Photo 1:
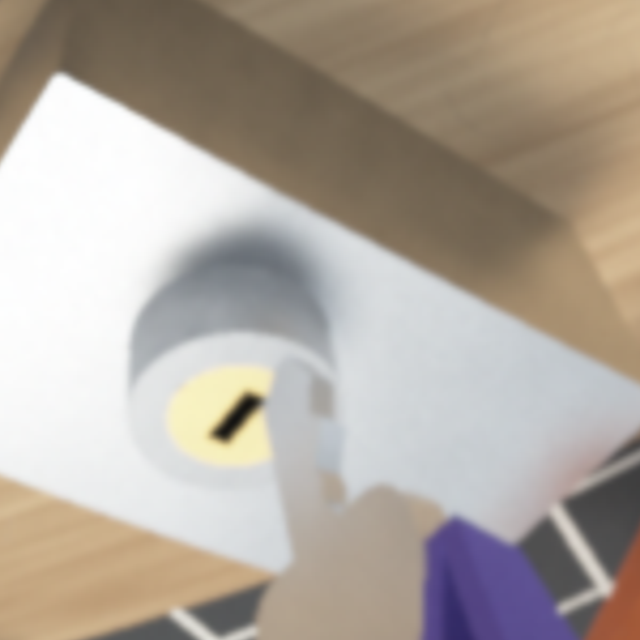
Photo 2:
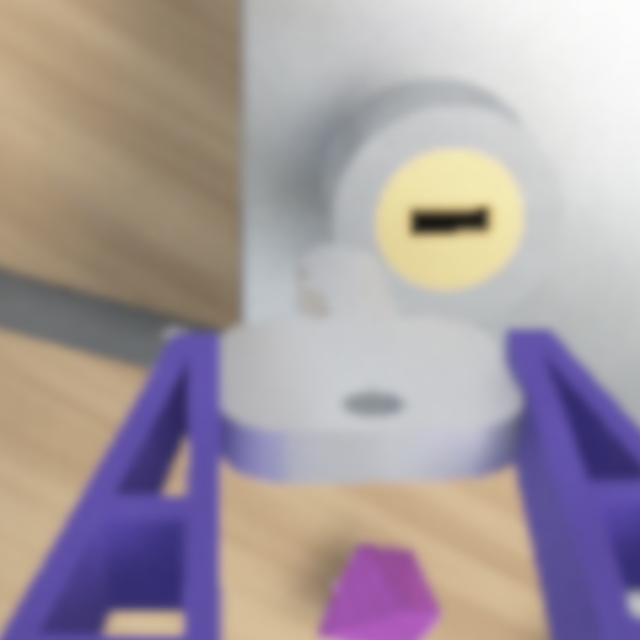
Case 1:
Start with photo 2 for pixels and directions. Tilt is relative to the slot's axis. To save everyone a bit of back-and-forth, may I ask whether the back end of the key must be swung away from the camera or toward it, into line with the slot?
Away

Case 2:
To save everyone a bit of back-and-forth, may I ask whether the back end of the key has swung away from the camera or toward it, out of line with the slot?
Toward

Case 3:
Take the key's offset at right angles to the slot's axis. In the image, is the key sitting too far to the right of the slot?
No

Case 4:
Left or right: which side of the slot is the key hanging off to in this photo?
left

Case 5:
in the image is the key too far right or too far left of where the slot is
too far left
